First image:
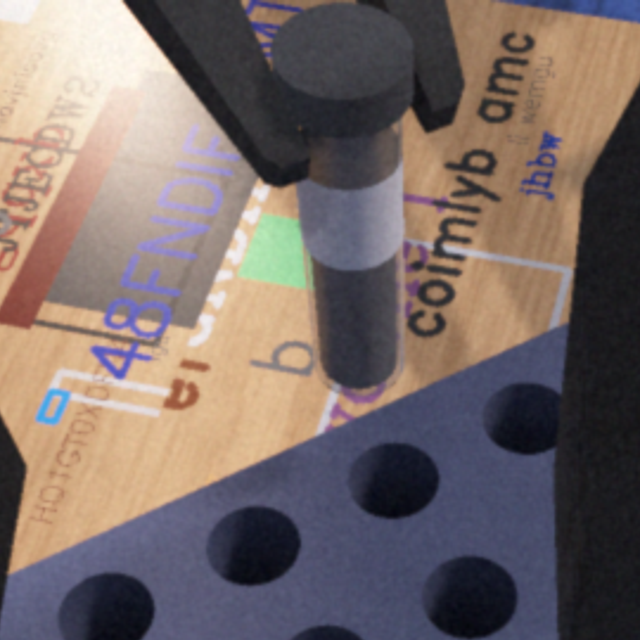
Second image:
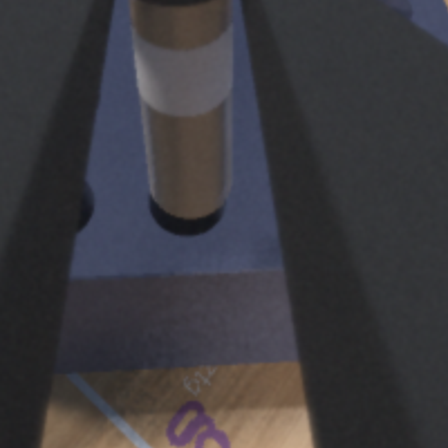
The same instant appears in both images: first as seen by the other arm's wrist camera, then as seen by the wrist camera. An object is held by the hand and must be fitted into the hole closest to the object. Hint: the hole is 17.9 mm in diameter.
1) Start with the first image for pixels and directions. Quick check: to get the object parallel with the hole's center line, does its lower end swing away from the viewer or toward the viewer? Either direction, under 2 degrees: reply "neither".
neither

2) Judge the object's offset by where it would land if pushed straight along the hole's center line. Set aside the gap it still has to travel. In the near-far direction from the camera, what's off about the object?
It's too far from the camera.

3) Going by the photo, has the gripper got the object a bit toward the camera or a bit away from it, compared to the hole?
A bit away from the camera, 9.5 mm.
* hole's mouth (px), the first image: (393, 480)
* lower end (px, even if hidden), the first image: (359, 365)
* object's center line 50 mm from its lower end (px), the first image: (347, 139)
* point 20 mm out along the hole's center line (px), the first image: (387, 415)
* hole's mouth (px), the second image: (187, 200)
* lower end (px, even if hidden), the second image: (190, 183)
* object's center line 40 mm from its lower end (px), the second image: (183, 46)
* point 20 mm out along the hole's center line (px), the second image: (188, 148)
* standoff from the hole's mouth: 23.1 mm
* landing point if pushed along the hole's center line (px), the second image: (189, 242)
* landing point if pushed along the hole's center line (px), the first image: (368, 442)
